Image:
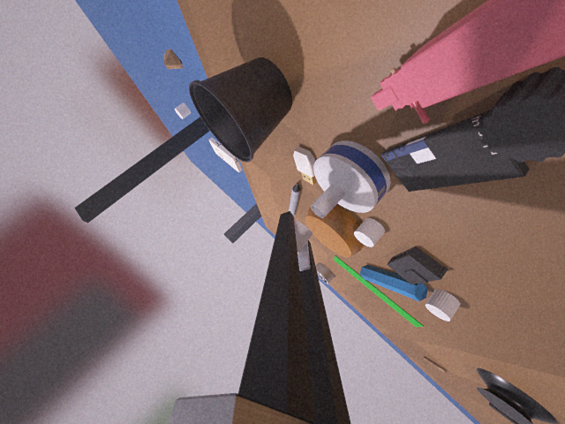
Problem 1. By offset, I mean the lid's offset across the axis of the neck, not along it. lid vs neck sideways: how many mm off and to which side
1 mm, left
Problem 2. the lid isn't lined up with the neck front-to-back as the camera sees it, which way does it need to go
forward, toward the camera
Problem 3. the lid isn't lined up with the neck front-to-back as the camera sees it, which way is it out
back, away from the camera
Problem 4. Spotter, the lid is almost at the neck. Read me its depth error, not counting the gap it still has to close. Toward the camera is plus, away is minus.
-10 mm
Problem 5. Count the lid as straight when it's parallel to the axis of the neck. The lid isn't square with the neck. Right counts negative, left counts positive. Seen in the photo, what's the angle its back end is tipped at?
-8°
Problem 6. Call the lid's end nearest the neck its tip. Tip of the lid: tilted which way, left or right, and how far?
8° to the left
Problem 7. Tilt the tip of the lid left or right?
Right
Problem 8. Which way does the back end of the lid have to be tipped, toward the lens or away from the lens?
Toward the lens
